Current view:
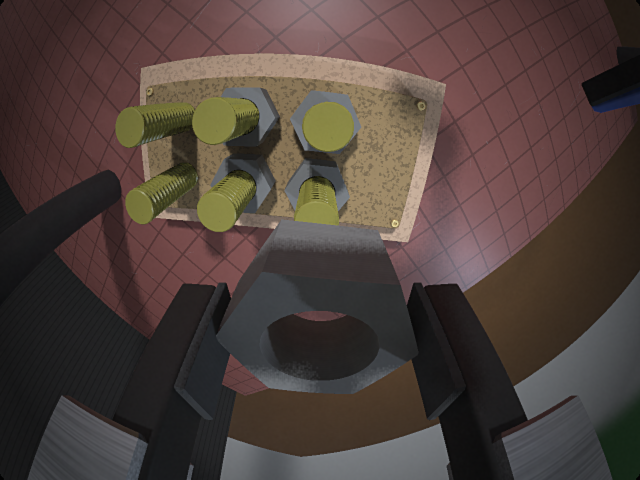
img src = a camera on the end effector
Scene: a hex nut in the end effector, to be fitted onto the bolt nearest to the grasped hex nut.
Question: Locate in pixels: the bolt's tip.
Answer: x=316, y=222
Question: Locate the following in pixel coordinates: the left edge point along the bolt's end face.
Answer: x=295, y=222
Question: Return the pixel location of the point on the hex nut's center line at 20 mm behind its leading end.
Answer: x=319, y=350
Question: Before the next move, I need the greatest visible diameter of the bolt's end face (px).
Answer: 43 px
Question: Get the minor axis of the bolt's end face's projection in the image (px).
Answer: 38 px
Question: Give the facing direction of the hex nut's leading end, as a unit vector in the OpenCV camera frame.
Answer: [0.01, -0.47, 0.88]
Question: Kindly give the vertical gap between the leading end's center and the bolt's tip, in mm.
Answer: 62.6 mm
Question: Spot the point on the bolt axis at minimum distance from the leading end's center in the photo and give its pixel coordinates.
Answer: x=313, y=317
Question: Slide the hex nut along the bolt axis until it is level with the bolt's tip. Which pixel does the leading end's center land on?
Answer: x=320, y=202
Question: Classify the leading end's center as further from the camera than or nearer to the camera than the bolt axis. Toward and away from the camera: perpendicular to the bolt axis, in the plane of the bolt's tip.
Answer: nearer
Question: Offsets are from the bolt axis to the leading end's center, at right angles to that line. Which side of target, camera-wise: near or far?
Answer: Near.
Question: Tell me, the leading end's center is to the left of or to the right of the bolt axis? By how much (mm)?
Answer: right, 1.8 mm
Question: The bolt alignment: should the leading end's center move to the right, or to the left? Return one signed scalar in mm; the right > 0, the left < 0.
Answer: -1.8
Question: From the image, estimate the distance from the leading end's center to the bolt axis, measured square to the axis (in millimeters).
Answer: 11.3 mm
